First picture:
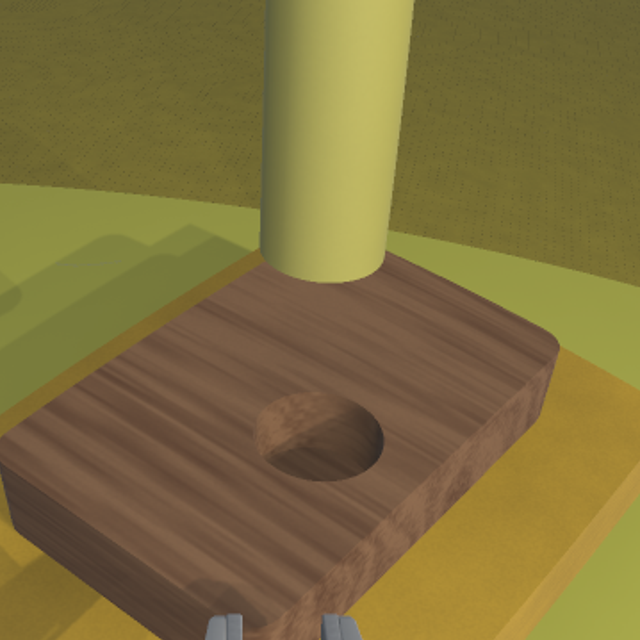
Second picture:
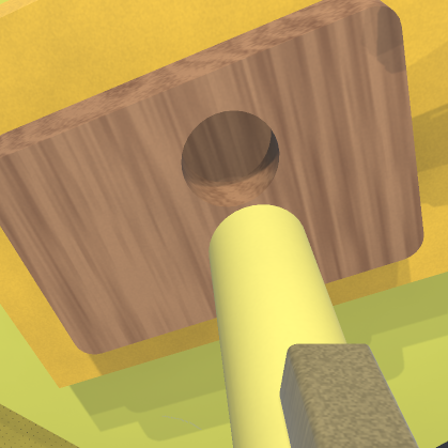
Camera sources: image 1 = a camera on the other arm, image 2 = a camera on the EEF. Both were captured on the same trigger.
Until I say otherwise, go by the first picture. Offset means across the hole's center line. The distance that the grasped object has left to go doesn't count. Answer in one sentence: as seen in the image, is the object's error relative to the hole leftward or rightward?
Its error is leftward.

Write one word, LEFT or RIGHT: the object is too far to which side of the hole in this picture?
LEFT
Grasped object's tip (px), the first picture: [322, 248]
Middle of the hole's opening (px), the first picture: [318, 434]
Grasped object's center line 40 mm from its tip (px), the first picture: [338, 18]
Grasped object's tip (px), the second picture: [257, 250]
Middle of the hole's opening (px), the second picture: [230, 161]
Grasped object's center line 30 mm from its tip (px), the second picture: [280, 342]
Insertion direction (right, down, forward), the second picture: [-0.02, -0.67, 0.74]
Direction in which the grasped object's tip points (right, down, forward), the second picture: [-0.02, -0.67, 0.74]
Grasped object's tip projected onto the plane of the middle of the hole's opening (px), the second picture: [237, 166]
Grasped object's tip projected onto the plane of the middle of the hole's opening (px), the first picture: [306, 433]

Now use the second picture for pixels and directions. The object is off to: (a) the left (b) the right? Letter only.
b

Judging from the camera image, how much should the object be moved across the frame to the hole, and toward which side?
1.5 mm toward the left
